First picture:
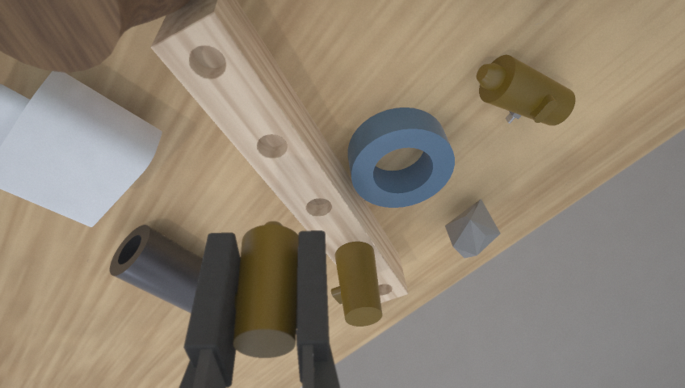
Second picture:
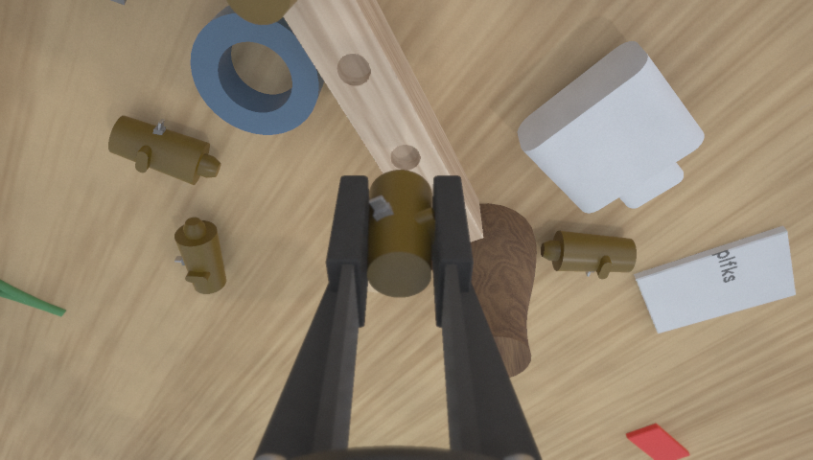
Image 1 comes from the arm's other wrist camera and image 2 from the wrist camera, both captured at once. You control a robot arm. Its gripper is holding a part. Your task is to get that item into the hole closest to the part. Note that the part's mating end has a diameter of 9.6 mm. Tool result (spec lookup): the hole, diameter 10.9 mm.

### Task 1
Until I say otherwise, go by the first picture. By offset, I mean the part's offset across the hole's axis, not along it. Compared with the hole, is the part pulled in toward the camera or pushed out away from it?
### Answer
Pushed out
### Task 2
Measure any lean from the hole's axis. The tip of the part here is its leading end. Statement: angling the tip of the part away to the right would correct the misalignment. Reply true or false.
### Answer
false
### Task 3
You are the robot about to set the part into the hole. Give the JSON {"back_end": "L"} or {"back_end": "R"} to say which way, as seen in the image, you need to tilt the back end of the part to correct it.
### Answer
{"back_end": "R"}
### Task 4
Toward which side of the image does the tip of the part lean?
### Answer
Right
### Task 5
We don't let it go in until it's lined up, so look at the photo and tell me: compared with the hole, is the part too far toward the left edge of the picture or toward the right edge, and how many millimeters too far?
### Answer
Toward the right edge, 1.3 mm
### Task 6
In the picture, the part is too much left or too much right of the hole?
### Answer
Too much right
